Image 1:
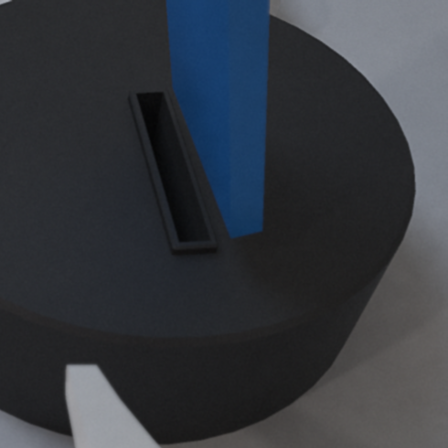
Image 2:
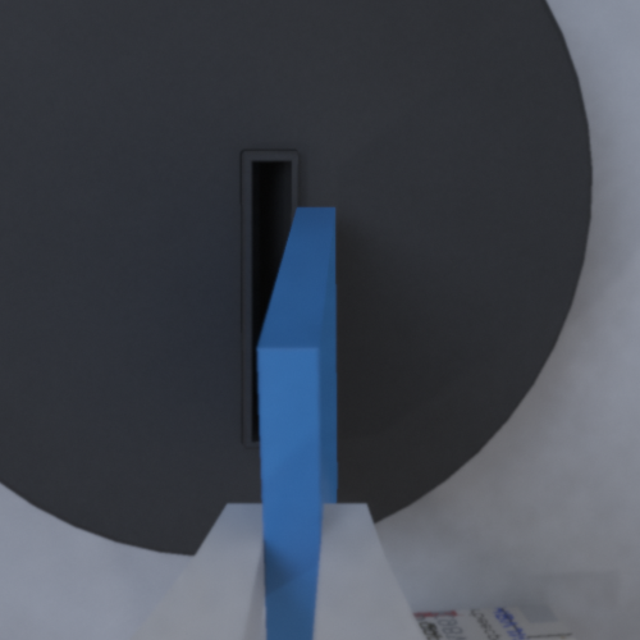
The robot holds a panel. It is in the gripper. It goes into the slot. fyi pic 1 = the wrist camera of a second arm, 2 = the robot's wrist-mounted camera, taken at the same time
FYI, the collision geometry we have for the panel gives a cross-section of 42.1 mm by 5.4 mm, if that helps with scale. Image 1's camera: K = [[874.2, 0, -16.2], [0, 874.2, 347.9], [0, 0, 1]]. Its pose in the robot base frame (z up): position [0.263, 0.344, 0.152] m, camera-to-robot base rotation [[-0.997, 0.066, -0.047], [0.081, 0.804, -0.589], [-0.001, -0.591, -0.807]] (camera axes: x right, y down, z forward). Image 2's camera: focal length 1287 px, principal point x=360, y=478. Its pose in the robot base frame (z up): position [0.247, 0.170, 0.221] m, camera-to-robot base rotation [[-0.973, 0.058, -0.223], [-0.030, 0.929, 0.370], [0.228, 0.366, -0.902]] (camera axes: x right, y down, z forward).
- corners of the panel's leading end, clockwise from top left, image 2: x=297, y=207, x=335, y=207, x=337, y=484, x=302, y=484
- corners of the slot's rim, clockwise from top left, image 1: x=135, y=93, x=163, y=91, x=211, y=240, x=179, y=242
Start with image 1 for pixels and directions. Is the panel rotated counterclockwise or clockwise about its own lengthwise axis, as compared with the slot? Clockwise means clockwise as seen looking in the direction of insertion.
counterclockwise
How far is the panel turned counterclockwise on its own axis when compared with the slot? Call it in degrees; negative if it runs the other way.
+2
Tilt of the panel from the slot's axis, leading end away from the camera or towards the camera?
away
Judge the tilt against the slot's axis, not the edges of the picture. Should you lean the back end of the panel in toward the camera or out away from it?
away
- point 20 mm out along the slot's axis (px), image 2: x=295, y=343
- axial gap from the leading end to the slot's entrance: 6.1 mm
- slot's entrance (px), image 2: x=271, y=306
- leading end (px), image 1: x=213, y=154
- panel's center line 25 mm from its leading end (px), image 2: x=311, y=403
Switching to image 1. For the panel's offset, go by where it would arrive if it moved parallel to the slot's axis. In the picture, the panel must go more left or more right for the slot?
More left
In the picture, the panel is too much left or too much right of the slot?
Too much right
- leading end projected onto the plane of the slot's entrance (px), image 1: x=207, y=178
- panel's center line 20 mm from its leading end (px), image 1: x=211, y=65
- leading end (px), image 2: x=317, y=351
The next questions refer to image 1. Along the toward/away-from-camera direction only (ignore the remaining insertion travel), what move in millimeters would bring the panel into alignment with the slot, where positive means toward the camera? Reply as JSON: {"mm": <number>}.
{"mm": -2.8}
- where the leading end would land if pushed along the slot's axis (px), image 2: x=309, y=340
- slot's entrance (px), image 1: x=170, y=161
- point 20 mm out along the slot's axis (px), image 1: x=190, y=74
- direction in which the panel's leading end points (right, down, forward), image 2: [0.00, -0.36, 0.93]
